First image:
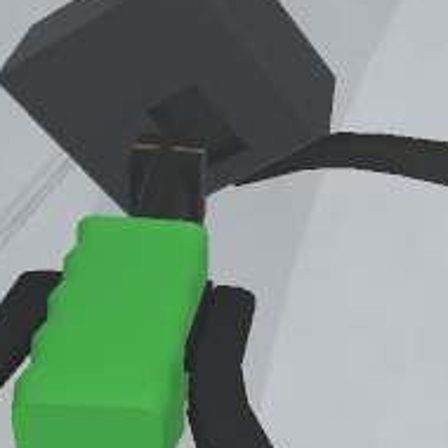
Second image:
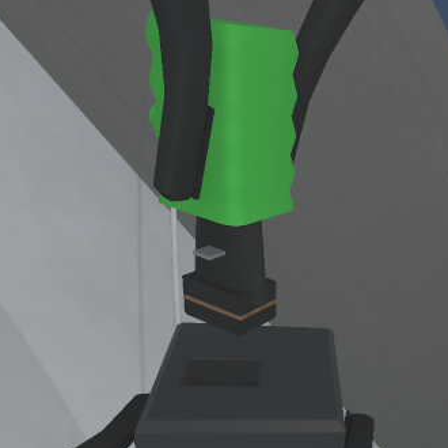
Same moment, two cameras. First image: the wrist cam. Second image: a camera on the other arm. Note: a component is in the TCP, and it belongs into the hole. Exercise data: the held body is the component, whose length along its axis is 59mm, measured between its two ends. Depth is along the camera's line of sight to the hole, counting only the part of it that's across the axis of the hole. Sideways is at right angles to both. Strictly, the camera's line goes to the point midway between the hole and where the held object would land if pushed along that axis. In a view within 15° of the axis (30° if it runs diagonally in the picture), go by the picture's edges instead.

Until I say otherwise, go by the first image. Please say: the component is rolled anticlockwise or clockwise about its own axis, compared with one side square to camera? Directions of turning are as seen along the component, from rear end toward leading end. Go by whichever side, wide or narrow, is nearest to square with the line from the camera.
anticlockwise
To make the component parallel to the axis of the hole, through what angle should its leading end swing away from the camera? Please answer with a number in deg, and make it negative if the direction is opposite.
0
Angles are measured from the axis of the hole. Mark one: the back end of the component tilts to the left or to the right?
right
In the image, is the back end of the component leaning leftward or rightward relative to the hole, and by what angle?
Rightward, 2°
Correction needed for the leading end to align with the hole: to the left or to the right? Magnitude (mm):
1.4 mm right
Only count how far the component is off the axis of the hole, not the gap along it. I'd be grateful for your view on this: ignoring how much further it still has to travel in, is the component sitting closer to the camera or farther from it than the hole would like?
closer
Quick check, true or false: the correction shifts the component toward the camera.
False
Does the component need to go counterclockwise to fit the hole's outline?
Yes
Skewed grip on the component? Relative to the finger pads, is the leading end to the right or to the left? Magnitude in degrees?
2° left
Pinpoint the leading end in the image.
(174, 170)
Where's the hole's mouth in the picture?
(196, 130)
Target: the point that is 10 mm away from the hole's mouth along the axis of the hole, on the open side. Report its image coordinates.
(185, 162)
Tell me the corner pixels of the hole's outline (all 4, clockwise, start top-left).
(143, 112), (193, 85), (247, 148), (198, 174)
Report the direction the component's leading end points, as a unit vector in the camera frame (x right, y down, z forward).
[-0.04, -0.55, 0.83]
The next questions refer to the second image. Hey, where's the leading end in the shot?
(230, 316)
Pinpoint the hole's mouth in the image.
(222, 371)
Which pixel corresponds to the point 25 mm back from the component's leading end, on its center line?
(228, 207)
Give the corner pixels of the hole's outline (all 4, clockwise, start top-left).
(189, 357), (260, 359), (257, 386), (180, 384)
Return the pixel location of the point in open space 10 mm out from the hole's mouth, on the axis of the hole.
(222, 333)
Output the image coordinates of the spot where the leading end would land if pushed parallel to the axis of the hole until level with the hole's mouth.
(230, 371)
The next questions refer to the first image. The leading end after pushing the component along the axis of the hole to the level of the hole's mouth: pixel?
(190, 124)
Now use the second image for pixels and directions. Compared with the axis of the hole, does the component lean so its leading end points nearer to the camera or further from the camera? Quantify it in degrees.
1° further
